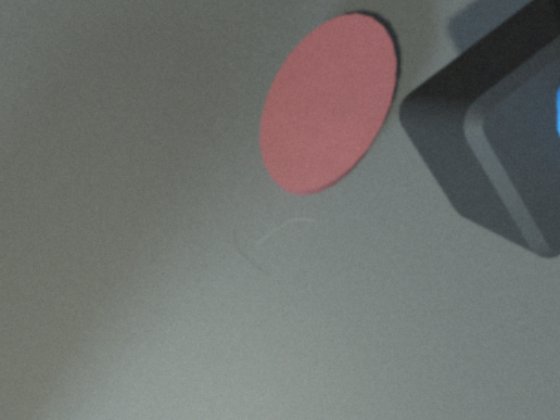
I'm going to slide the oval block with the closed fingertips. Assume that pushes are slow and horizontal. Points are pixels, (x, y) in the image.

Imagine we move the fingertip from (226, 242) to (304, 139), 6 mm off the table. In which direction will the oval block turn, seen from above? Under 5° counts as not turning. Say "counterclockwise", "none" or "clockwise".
none
